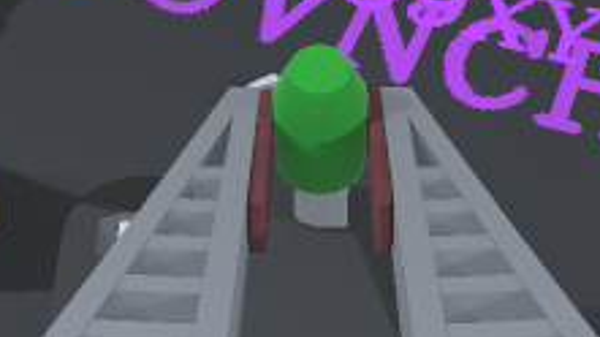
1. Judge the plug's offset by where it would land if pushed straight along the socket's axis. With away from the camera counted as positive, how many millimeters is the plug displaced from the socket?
1.2 mm
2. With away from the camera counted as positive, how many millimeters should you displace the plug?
-1.2 mm
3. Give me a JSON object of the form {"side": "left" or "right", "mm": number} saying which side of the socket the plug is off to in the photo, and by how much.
{"side": "right", "mm": 28.3}
